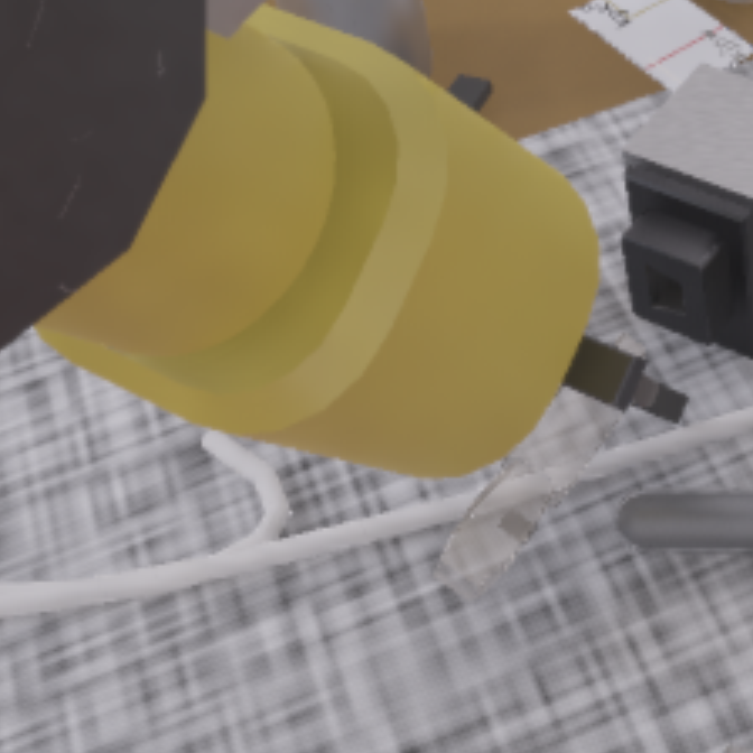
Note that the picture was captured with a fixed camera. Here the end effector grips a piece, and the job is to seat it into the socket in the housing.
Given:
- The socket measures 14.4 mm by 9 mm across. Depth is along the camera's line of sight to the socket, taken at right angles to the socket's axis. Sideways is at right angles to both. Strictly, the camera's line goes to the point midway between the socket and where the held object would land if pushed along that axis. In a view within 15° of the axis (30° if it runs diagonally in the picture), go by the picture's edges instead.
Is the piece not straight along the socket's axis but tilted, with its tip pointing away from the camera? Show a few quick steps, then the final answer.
If it were straight, the piece would be seen about 60° from end-on
It's seen about 65° from end-on
Its tail end leans 65 - 60 = 5° away from the camera, so its tip points toward the camera
=> No
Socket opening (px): (665, 292)
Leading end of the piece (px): (632, 347)
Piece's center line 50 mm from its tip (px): (507, 513)
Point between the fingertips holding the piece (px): (617, 382)
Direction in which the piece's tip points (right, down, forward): [0.50, -0.71, 0.50]
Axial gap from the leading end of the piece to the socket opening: 19.1 mm
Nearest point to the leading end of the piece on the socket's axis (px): (622, 346)
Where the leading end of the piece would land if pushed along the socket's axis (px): (675, 294)
